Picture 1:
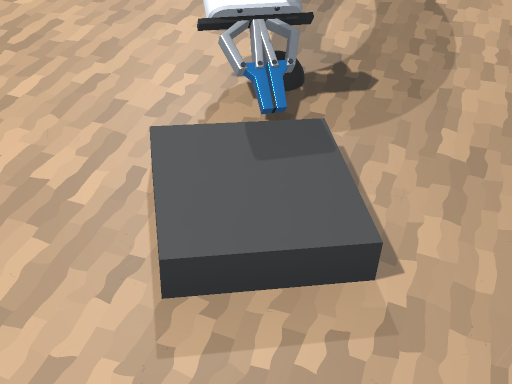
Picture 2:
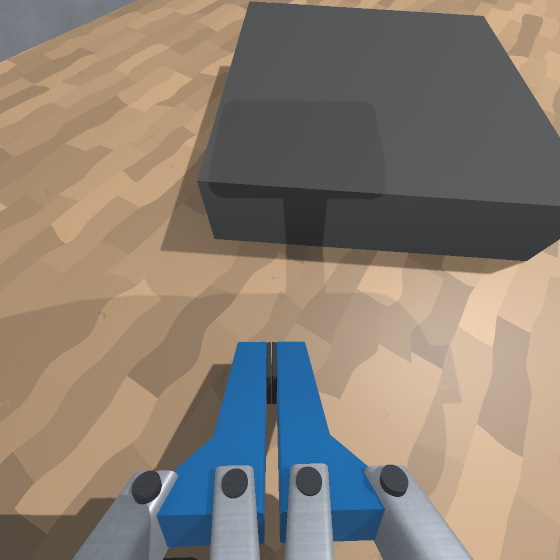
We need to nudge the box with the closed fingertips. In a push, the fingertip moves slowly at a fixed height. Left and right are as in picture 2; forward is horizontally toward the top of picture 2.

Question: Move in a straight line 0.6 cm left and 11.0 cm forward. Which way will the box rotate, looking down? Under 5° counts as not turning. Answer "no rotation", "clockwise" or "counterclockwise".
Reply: clockwise

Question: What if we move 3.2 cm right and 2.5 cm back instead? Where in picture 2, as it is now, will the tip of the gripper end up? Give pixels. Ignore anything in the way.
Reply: (385, 444)

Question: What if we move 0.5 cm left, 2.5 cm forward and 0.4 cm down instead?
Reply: (258, 290)

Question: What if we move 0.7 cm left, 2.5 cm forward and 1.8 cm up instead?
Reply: (248, 260)
